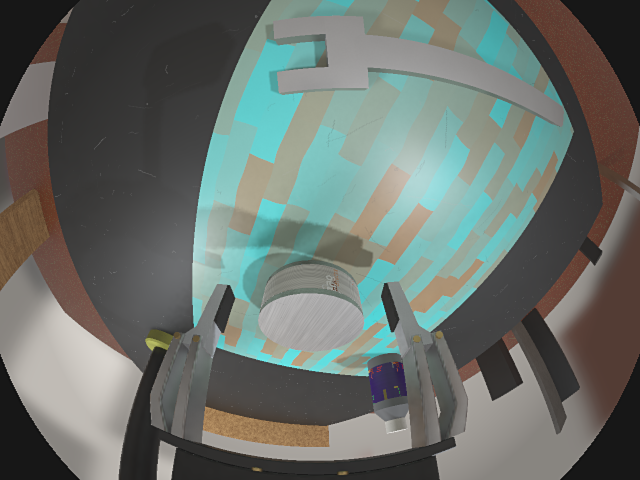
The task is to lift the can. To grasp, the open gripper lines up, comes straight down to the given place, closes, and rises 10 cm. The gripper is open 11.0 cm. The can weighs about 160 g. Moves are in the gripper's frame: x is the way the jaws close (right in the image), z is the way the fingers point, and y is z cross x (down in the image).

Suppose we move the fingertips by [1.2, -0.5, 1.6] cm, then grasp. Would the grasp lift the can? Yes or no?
No

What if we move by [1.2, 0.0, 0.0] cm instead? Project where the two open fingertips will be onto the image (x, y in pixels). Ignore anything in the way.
[248, 292] and [397, 288]

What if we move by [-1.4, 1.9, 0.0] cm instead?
[224, 306] and [360, 306]

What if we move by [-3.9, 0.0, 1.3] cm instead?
[196, 277] and [327, 279]

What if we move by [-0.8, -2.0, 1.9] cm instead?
[224, 254] and [370, 251]

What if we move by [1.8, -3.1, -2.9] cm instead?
[233, 292] and [433, 285]

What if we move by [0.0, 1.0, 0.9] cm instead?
[239, 291] and [377, 289]
